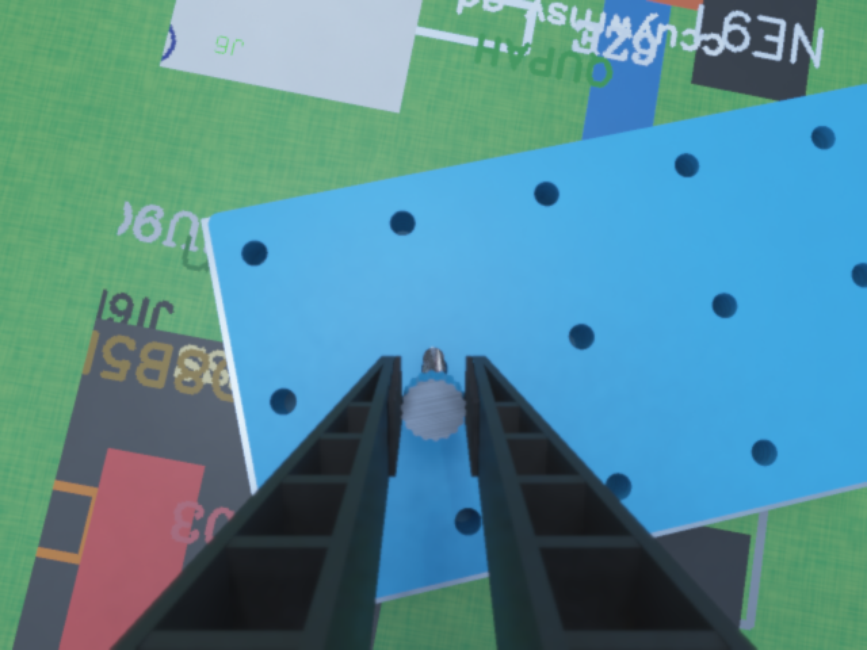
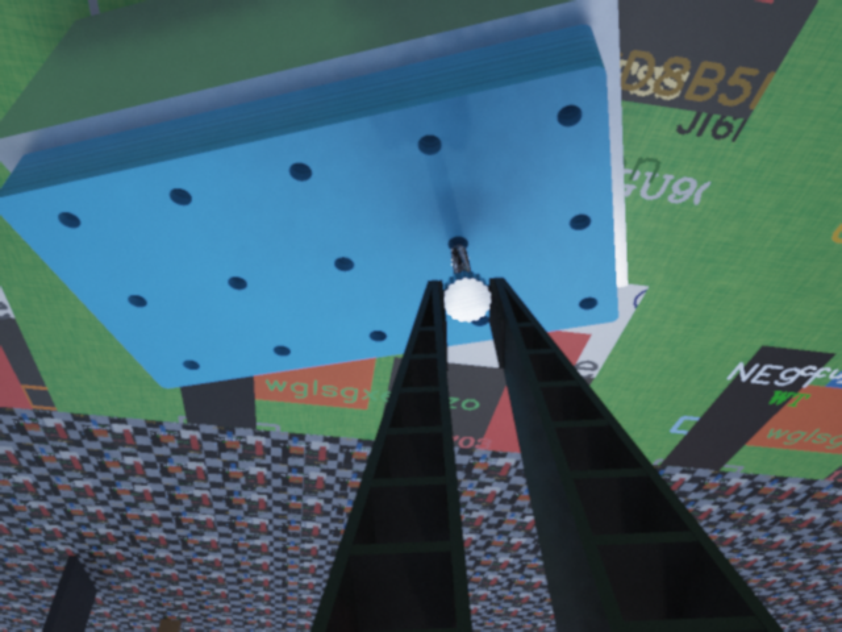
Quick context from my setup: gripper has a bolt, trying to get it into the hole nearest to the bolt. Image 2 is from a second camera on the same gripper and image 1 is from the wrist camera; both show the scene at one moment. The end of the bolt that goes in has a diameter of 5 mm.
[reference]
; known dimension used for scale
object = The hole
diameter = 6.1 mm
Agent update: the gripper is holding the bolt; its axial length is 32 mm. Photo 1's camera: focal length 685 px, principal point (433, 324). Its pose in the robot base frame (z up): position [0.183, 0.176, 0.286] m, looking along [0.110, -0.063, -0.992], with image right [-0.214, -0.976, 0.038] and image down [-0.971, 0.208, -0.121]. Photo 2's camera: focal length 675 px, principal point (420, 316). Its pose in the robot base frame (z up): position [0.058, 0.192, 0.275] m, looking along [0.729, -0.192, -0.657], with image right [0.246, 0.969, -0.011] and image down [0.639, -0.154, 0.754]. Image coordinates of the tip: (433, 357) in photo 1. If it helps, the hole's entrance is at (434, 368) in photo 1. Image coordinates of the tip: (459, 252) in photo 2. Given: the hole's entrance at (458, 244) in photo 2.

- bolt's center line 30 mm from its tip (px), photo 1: (433, 406)
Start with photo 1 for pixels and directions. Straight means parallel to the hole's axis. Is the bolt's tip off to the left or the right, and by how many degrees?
The right, 2°
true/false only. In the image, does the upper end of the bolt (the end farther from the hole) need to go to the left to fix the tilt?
false
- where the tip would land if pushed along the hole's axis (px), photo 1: (433, 357)
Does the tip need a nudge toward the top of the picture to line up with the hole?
no
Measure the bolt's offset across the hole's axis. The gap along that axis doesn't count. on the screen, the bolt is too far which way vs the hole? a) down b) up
b
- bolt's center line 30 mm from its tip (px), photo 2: (466, 297)
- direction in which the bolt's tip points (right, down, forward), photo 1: [0.00, -0.26, 0.97]
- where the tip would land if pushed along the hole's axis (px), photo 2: (458, 250)
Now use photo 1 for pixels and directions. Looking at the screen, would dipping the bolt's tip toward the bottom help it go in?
Yes
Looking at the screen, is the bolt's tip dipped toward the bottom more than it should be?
No
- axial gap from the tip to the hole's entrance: 1.0 mm
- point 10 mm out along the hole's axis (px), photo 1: (436, 366)
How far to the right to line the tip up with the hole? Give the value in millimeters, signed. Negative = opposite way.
0.3
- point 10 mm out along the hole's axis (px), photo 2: (459, 268)
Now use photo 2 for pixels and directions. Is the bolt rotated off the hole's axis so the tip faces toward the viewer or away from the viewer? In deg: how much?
away, 22°
